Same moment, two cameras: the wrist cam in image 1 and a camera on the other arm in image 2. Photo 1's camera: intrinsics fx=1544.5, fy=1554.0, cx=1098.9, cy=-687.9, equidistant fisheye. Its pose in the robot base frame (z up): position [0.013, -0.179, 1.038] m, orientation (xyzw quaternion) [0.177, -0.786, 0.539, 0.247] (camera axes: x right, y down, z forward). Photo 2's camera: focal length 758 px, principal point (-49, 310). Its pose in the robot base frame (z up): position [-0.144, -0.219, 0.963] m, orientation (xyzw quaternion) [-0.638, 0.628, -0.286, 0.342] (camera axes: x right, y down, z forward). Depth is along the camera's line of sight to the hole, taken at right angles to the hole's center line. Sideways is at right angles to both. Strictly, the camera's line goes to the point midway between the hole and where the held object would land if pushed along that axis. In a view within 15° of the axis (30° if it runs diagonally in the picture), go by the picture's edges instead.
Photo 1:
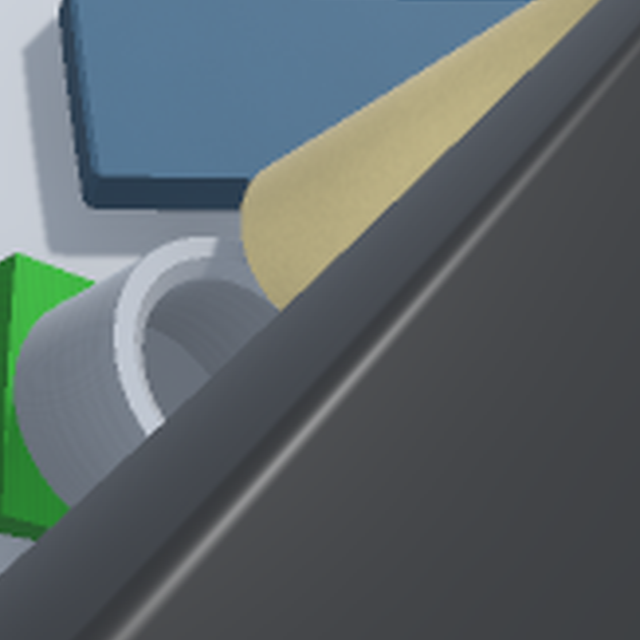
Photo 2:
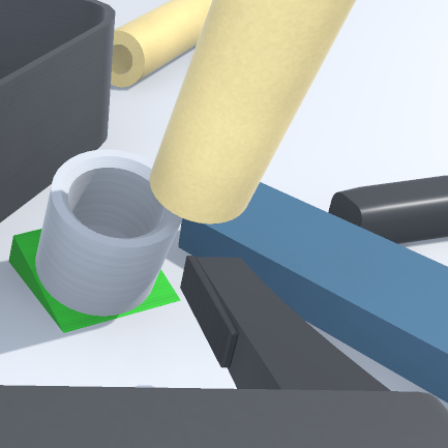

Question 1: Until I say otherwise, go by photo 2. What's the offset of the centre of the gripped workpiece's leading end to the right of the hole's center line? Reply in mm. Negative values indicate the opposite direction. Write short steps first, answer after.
Tip at (199, 186), hole at (117, 196)
Gap along the axis ≈ 5.5 mm
Pushed straight in, it lands at (191, 204)
Its miss has a component of 71.6 px right
Scale that way ≈ 4.71 px/mm
Offset = 71.6 / 4.71 = 15.2 mm
=> 15.2
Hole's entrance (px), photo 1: (242, 371)
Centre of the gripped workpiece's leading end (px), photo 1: (325, 250)
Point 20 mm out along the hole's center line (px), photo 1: (351, 321)
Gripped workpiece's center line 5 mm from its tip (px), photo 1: (351, 236)
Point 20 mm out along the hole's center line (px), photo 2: (140, 124)
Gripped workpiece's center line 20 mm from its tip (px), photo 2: (232, 111)
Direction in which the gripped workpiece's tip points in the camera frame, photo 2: [-0.05, 0.57, 0.82]
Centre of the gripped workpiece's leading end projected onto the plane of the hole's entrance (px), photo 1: (297, 265)
